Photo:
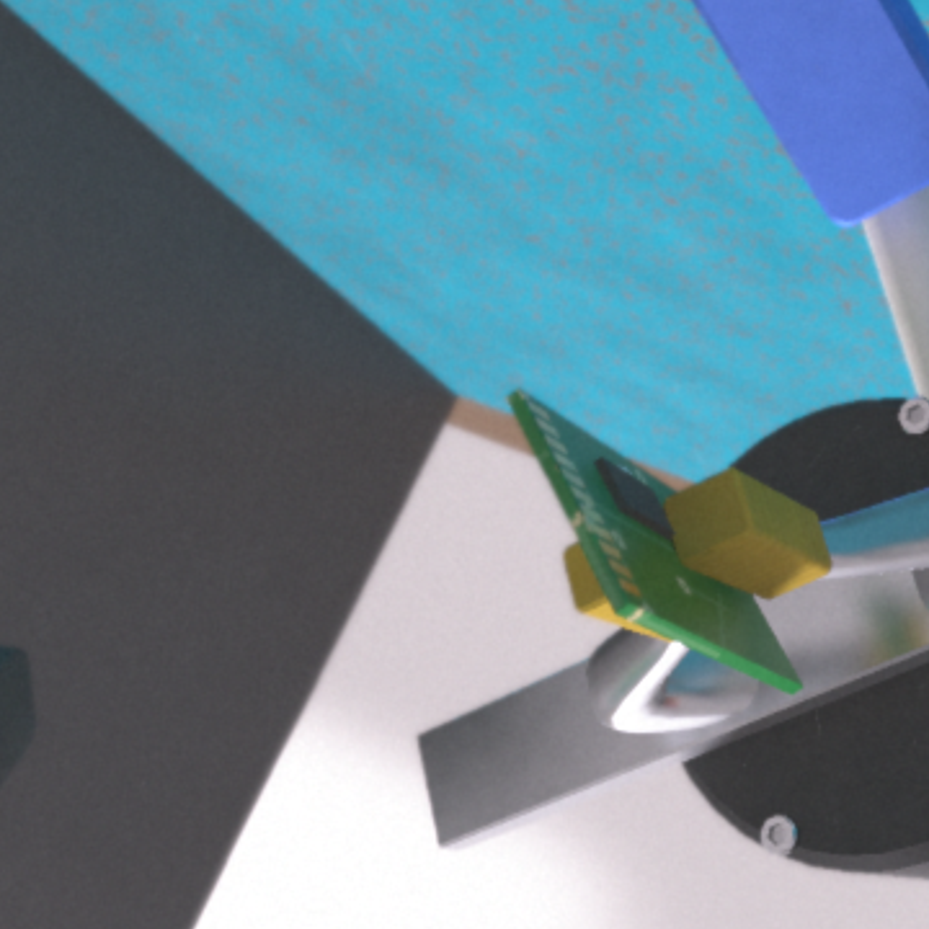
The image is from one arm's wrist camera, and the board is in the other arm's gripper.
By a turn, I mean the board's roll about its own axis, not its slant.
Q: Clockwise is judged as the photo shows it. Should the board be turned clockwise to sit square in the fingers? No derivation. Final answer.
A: Yes
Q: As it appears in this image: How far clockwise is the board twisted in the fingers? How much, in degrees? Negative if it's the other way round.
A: -13
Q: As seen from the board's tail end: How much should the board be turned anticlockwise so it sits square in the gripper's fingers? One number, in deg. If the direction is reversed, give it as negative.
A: +13
